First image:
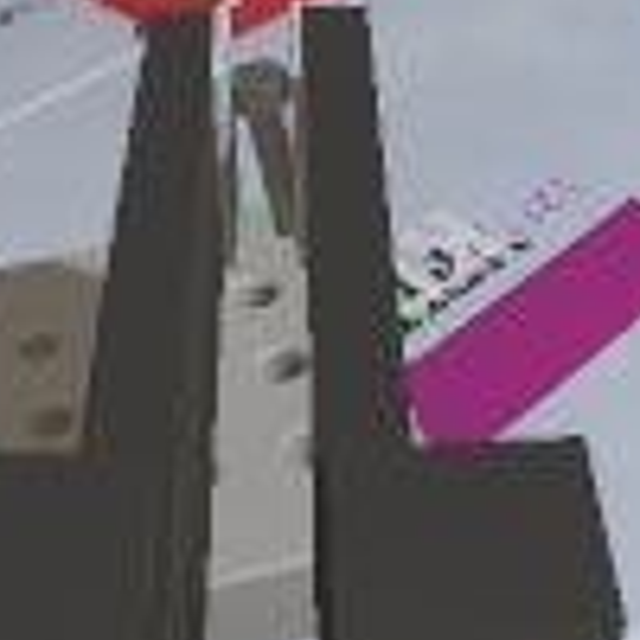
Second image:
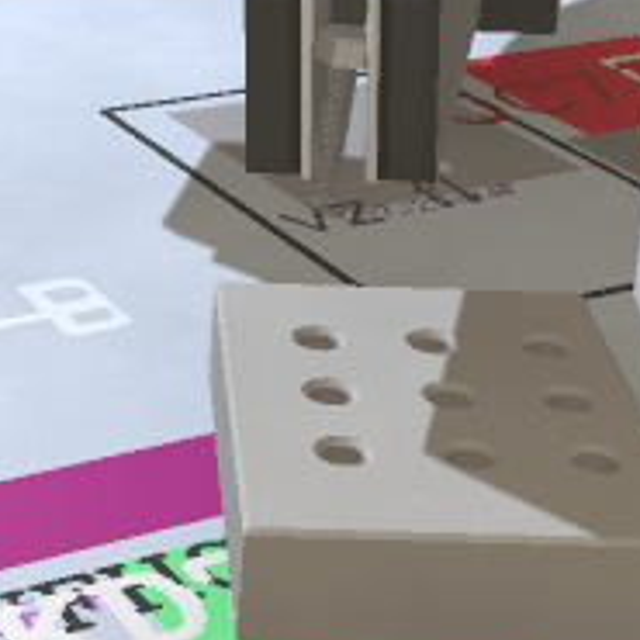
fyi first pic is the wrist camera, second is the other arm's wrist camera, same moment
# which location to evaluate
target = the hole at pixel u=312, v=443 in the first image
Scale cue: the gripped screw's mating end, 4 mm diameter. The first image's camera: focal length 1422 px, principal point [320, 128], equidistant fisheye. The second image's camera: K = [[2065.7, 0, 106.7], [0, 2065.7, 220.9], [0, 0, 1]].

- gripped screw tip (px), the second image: [319, 197]
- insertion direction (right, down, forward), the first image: [0.09, 0.83, 0.55]
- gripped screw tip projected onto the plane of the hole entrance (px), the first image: [311, 380]
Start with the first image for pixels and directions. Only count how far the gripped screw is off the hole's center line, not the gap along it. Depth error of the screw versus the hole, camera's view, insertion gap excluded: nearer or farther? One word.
farther
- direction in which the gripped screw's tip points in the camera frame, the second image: [-0.12, 0.91, 0.39]
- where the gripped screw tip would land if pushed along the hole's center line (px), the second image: [305, 373]
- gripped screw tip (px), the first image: [291, 228]
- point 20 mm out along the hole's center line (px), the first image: [295, 317]
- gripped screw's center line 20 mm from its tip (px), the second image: [347, 40]
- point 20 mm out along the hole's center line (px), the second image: [331, 196]
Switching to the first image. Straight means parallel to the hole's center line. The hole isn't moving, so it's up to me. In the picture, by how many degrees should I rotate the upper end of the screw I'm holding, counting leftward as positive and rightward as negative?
-5°
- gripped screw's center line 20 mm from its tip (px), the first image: [257, 82]
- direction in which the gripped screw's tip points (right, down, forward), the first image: [0.17, 0.81, 0.57]
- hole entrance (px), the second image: [319, 337]
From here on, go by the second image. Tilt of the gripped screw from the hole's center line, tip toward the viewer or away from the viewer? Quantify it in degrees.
toward, 1°
